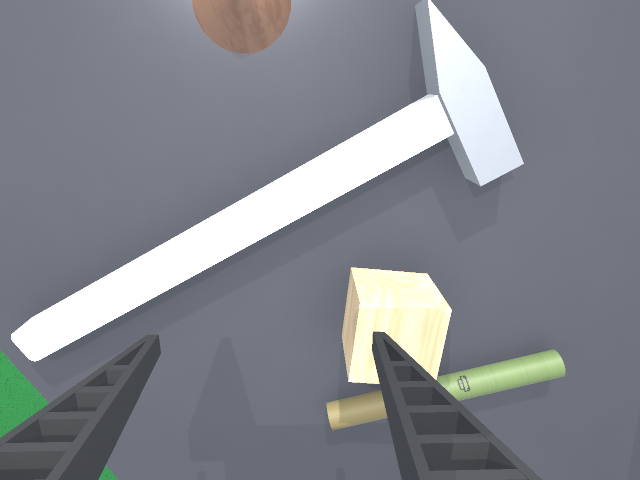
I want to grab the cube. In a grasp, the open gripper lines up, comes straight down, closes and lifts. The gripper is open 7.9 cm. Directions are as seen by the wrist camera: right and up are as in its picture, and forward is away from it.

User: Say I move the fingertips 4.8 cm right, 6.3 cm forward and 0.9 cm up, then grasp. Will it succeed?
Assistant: Yes

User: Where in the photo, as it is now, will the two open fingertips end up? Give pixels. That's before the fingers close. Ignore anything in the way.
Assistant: (297, 298) and (449, 296)

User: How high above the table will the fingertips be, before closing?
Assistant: 2.3 cm

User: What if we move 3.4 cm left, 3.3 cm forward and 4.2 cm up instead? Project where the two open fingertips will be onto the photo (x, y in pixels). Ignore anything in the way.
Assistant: (111, 232) and (288, 230)

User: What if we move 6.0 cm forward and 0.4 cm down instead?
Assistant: (202, 324) and (358, 322)

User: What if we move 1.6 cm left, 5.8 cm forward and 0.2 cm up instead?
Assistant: (169, 313) and (327, 311)

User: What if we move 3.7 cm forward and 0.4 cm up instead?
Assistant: (189, 315) and (362, 313)

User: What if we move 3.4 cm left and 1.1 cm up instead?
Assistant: (69, 314) and (282, 311)

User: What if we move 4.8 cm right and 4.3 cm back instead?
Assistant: (278, 381) and (563, 376)

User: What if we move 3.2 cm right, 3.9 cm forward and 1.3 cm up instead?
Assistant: (261, 294) and (432, 292)

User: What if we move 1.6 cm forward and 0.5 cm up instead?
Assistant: (174, 322) and (367, 320)
